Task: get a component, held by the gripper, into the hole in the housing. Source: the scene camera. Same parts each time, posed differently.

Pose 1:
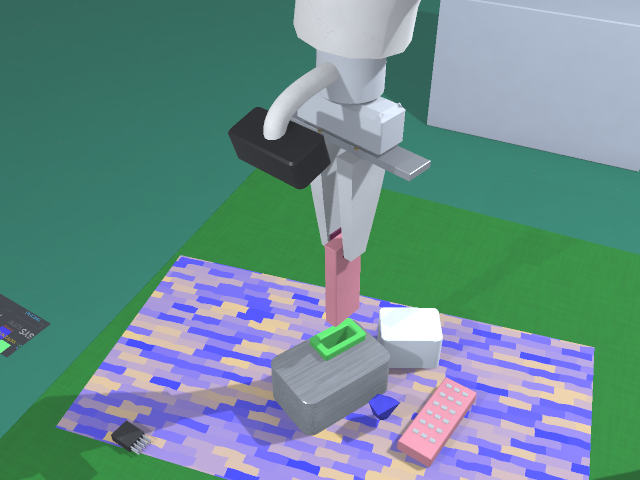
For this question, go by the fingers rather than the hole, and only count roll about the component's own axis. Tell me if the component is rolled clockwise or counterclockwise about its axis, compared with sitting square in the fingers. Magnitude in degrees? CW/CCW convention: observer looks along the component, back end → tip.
0 degrees

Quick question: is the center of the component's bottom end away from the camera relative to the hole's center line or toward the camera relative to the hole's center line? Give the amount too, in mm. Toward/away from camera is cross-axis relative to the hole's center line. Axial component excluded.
5.8 mm toward
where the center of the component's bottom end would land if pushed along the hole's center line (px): [341, 341]
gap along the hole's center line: 33.9 mm

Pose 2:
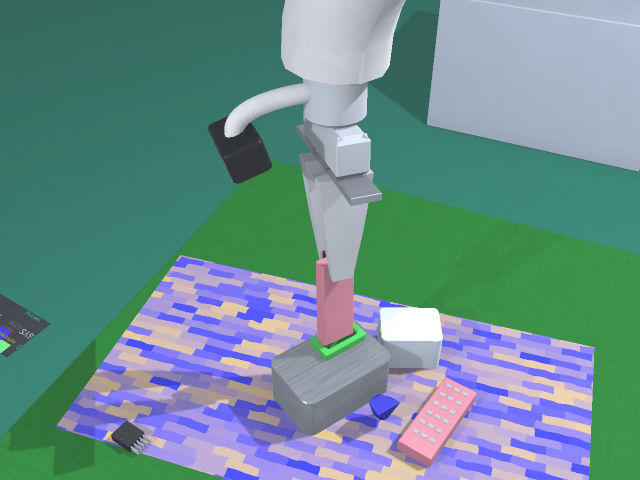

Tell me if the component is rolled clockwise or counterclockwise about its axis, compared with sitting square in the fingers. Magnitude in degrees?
14 degrees counterclockwise

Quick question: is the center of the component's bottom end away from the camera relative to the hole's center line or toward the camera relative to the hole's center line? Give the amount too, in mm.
1.8 mm toward
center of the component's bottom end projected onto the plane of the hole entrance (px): [335, 337]
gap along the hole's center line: 2.1 mm

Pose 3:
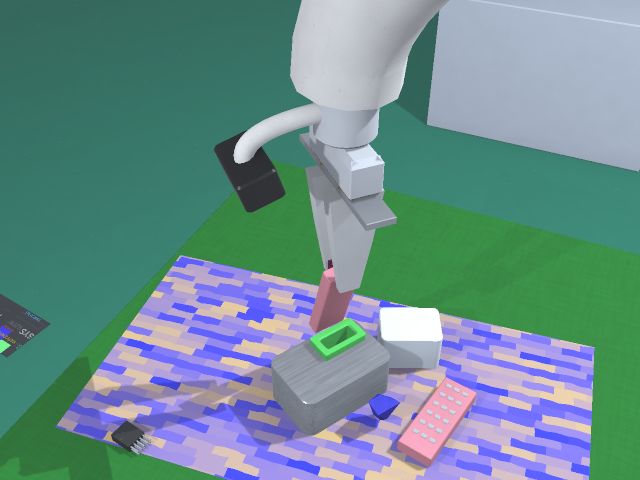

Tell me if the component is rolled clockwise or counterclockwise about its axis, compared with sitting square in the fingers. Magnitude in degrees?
11 degrees counterclockwise

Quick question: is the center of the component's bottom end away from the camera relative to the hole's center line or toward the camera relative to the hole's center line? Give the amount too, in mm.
15.6 mm away
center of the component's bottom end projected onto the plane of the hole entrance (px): [326, 323]
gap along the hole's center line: 2.4 mm

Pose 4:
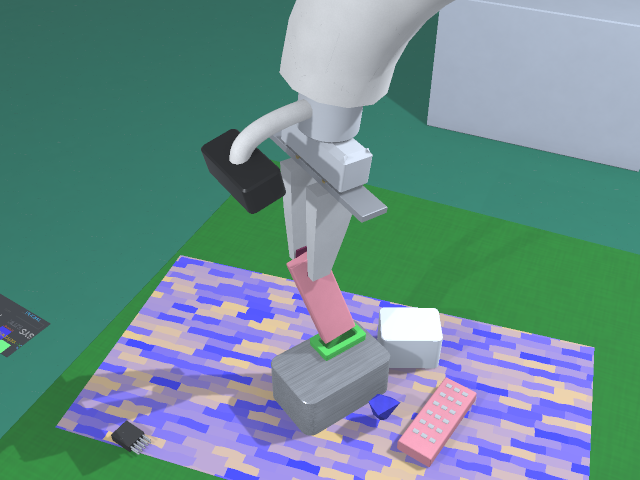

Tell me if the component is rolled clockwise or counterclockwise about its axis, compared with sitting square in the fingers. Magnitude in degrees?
6 degrees clockwise

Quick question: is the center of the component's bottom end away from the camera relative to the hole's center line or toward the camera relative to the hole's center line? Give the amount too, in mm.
0.0 mm
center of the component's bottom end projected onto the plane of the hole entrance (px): [338, 336]
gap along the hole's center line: 5.4 mm

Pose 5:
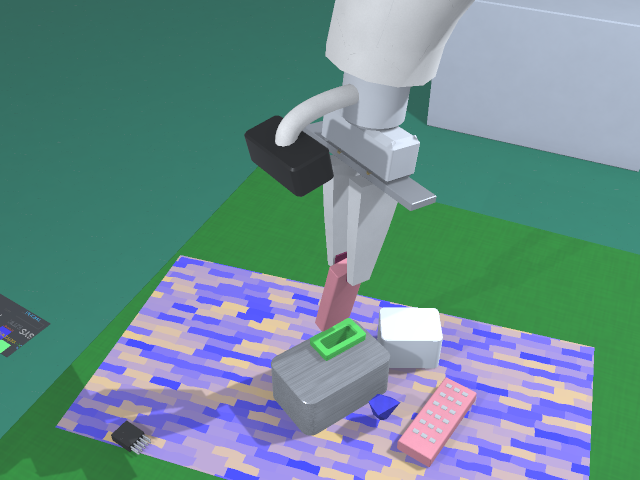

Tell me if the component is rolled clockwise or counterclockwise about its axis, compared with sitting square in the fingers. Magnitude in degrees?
1 degree counterclockwise

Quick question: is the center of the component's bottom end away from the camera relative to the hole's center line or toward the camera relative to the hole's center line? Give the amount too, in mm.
6.0 mm away
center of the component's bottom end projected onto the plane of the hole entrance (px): [332, 331]
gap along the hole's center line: 15.0 mm

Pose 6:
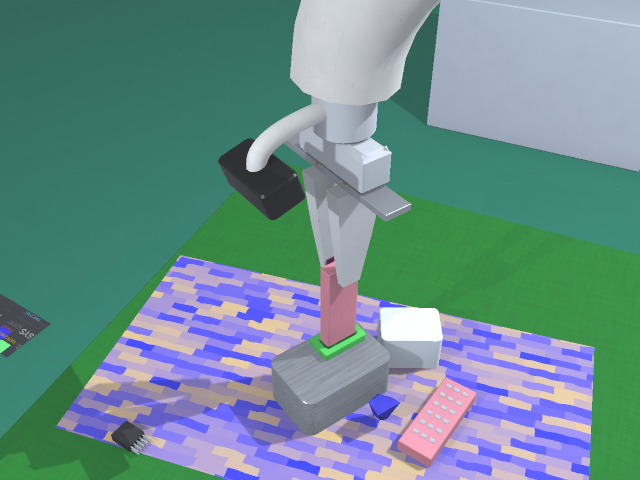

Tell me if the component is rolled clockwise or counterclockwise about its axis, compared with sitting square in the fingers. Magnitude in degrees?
0 degrees

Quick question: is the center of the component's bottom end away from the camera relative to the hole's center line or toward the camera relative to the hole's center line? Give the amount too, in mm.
0.0 mm
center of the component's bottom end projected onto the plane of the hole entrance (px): [338, 336]
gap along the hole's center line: 0.7 mm

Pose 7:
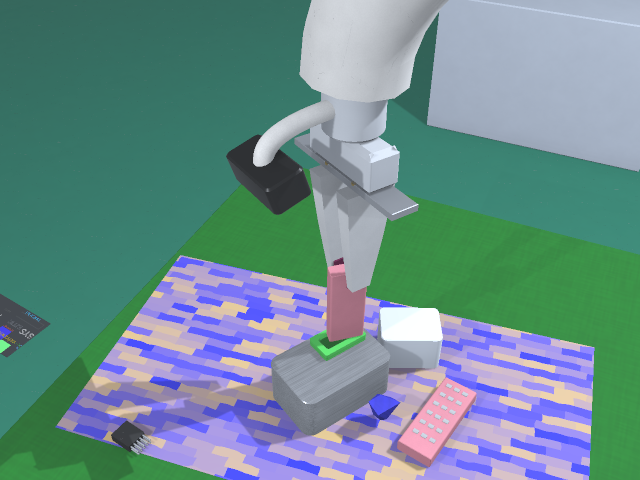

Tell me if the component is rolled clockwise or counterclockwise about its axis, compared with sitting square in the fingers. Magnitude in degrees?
18 degrees clockwise

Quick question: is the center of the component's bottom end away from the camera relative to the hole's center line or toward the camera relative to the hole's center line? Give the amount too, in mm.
2.7 mm away
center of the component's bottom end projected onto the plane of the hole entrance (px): [344, 334]
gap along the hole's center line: 0.9 mm
